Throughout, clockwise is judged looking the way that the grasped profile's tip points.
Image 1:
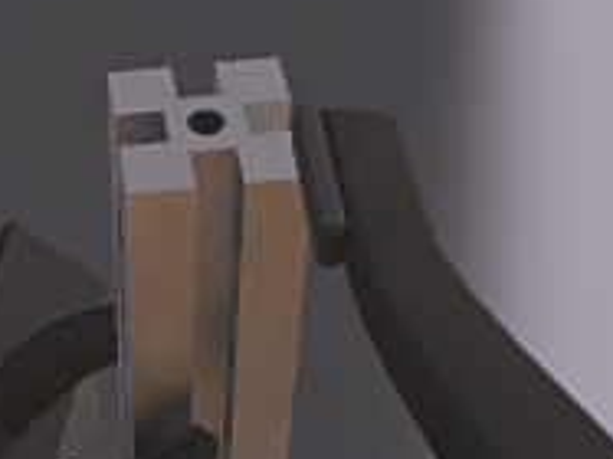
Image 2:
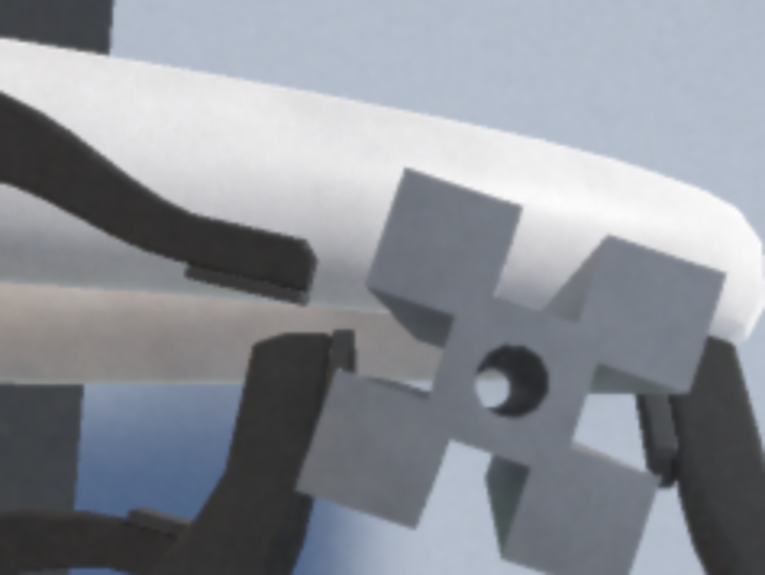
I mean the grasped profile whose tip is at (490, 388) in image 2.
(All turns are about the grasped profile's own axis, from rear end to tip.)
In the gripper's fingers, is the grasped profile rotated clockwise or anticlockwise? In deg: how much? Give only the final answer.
18° clockwise

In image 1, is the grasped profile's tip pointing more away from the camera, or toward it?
Toward

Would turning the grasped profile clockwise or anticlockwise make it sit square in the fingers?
Anticlockwise
